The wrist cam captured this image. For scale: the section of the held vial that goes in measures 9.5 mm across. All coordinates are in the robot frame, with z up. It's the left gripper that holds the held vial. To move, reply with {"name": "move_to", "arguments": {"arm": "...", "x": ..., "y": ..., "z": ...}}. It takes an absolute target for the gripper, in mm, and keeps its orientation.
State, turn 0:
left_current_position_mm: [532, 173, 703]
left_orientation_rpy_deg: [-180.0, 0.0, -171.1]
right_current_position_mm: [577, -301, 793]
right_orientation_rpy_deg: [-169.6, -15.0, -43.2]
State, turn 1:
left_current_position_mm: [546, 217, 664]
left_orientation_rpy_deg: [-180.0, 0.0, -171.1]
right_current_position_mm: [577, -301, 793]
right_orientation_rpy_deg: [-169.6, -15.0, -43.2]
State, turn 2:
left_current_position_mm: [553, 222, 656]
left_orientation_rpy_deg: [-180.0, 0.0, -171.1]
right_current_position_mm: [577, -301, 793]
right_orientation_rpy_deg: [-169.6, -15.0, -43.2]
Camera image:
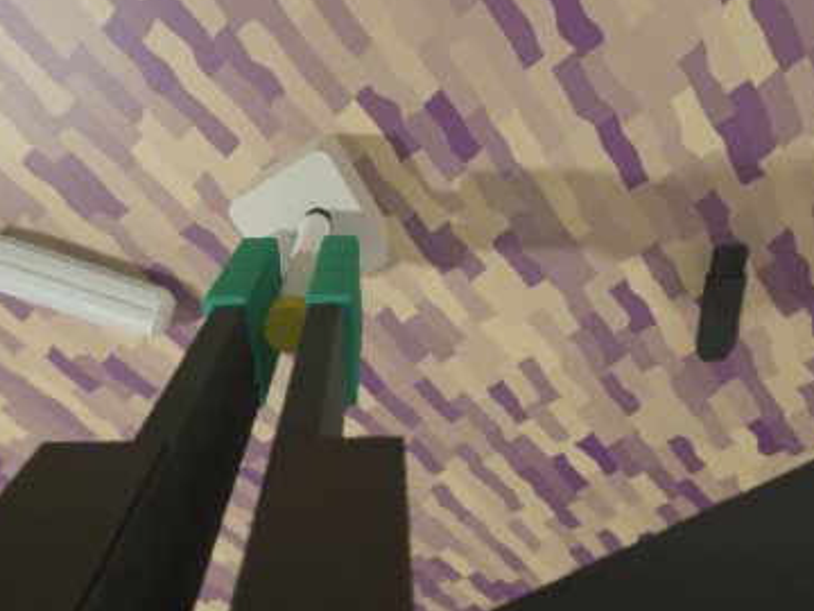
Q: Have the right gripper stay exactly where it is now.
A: {"name": "move_to", "arguments": {"arm": "right", "x": 577, "y": -301, "z": 793}}
